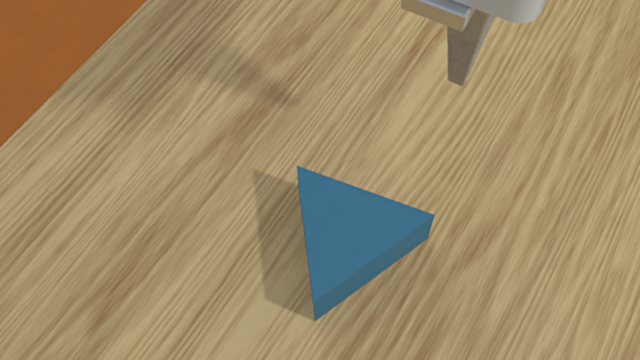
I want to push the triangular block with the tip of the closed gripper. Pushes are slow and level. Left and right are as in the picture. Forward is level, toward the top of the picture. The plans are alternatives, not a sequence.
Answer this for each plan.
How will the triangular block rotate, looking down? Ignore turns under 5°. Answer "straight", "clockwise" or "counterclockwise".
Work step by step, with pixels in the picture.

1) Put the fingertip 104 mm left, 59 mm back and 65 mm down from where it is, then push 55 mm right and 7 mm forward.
Center of mass: [347, 237]
Path: [208, 280] to [332, 265]
Looking along the push, its line passes 13 mm right of the center of mass.
Pushing on the right turns it counterclockwise.
Answer: counterclockwise

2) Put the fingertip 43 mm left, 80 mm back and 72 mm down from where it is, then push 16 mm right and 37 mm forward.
Center of mass: [347, 237]
Path: [348, 332] to [381, 253]
Looking along the push, its line passes 16 mm right of the center of mass.
Pushing on the right turns it counterclockwise.
Answer: counterclockwise

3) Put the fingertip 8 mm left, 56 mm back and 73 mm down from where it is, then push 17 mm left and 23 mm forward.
Center of mass: [347, 237]
Path: [425, 280] to [384, 233]
Looking along the push, its line passes 17 mm right of the center of mass.
Pushing on the right turns it counterclockwise.
Answer: counterclockwise

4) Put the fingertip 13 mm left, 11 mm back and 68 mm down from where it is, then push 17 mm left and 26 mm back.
Center of mass: [347, 237]
Path: [410, 187] to [375, 237]
Looking along the push, its line passes 10 mm left of the center of mass.
Pushing on the left turns it clockwise.
Answer: clockwise

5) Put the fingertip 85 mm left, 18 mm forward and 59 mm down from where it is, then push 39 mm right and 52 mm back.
Center of mass: [347, 237]
Path: [259, 127] to [341, 222]
The line of the push goes through the center of mass.
That leaves almost no lever to turn it.
Answer: straight
